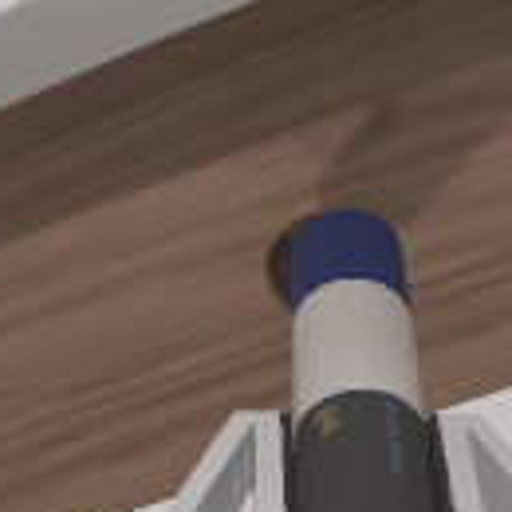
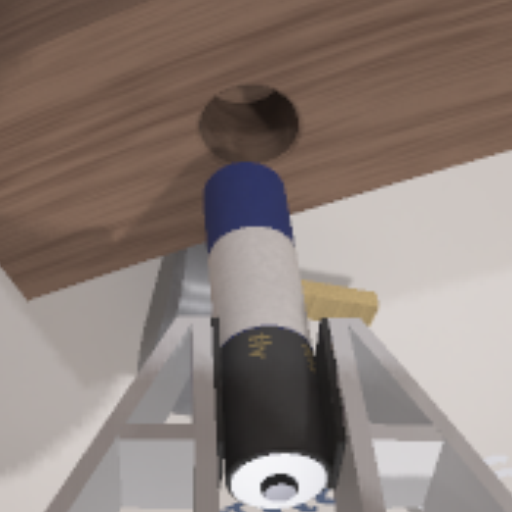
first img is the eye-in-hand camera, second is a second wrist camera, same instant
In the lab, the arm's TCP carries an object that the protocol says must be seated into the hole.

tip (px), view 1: (346, 254)
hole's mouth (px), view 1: (331, 268)
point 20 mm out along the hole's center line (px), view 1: (345, 387)
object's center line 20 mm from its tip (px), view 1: (356, 380)
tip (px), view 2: (243, 192)
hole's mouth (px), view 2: (249, 128)
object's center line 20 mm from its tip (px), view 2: (258, 304)
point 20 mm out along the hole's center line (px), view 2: (259, 230)
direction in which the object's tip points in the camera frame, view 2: [-0.01, -0.80, 0.60]
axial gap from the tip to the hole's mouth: 6.4 mm
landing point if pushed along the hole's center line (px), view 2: (241, 162)
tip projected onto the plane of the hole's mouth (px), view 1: (342, 221)
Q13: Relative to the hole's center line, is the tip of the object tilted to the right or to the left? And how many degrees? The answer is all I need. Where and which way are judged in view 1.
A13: right, 2 degrees
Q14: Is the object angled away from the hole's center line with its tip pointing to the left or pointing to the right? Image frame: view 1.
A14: right
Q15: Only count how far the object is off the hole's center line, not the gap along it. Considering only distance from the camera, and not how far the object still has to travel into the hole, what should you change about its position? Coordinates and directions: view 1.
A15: Move it farther from the camera
